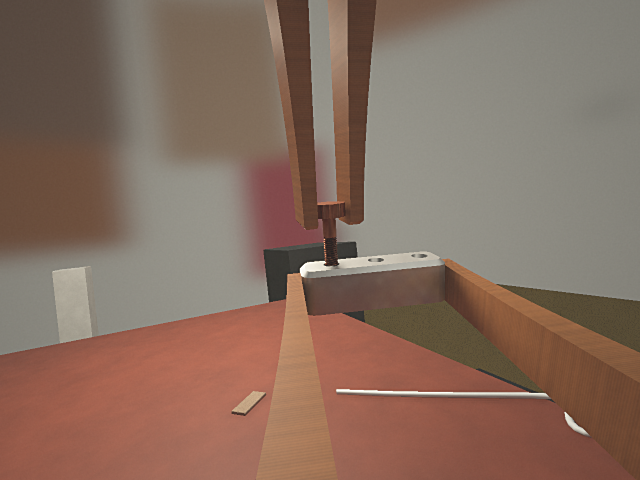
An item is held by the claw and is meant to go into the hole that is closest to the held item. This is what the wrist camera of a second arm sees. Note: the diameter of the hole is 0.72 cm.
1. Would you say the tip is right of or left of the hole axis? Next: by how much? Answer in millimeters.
0.1 mm right

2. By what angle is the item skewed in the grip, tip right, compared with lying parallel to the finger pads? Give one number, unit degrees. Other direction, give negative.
0.0

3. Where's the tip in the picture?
(331, 263)

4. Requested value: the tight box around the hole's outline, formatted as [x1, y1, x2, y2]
[323, 261, 339, 266]

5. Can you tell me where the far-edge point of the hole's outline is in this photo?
(331, 262)

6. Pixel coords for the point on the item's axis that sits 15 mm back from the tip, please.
(329, 230)

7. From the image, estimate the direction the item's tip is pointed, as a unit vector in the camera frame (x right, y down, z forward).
[0.07, 0.98, 0.18]

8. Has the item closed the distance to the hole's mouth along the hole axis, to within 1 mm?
Yes

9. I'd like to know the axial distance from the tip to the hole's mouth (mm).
0.2

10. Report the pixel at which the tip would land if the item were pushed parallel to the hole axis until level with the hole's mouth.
(331, 264)

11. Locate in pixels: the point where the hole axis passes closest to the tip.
(331, 263)

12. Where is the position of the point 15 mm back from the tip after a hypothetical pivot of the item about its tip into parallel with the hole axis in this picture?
(329, 230)

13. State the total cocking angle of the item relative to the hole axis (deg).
0.0
